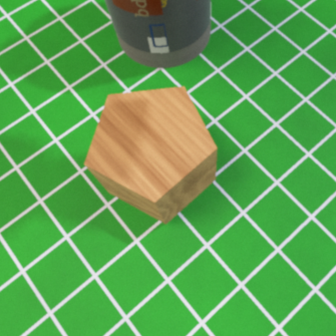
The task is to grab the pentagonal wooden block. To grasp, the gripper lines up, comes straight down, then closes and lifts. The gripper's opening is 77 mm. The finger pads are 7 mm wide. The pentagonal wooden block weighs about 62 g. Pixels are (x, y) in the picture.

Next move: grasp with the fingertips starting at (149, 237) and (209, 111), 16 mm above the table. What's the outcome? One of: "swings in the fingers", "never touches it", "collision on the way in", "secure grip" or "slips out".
secure grip
